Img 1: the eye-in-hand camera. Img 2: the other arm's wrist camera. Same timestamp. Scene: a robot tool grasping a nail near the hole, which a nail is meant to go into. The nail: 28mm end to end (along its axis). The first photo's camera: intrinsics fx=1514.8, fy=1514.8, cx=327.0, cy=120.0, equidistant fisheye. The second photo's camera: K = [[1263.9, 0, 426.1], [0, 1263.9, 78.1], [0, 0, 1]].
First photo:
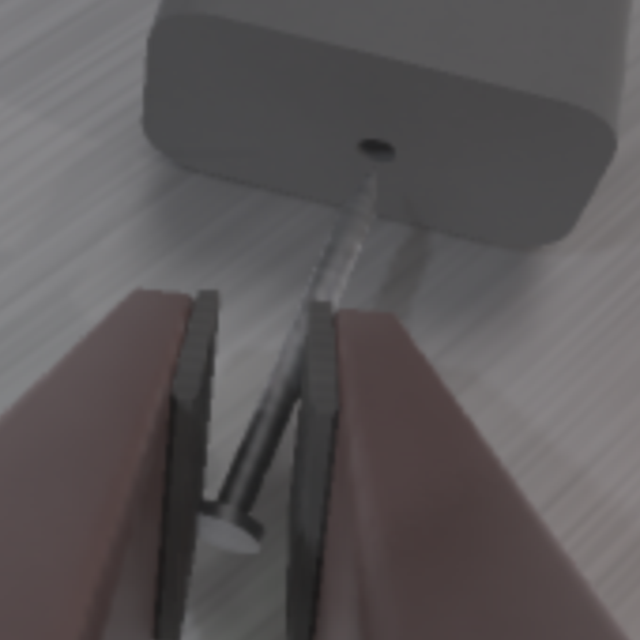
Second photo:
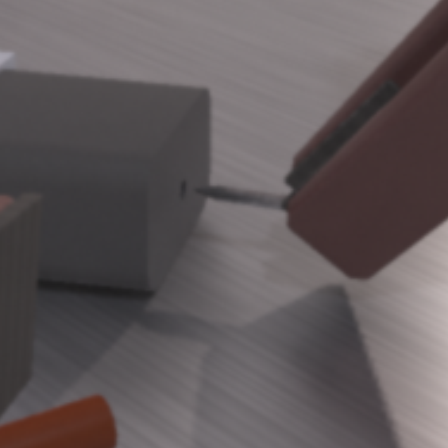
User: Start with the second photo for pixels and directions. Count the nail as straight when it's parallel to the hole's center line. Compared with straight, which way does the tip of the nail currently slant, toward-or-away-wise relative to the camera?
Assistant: Away from the camera

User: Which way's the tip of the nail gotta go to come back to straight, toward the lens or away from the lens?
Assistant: Toward

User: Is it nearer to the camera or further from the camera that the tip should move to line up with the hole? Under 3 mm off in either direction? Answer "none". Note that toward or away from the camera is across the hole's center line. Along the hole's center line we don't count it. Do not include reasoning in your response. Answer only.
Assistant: none

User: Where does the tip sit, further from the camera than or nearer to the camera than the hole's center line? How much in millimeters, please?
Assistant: 0 mm

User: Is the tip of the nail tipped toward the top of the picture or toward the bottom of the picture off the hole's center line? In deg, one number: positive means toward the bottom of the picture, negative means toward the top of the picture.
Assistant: -3
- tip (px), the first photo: (375, 169)
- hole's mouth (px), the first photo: (376, 151)
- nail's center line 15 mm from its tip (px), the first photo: (296, 356)
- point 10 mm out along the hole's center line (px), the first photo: (348, 279)
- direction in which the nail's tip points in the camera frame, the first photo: [0.34, -0.75, 0.57]
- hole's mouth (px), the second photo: (183, 190)
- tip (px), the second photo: (195, 189)
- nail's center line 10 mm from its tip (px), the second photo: (265, 199)
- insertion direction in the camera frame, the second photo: [-0.99, -0.09, 0.06]
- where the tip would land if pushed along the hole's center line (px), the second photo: (183, 188)
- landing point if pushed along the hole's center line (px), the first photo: (379, 150)
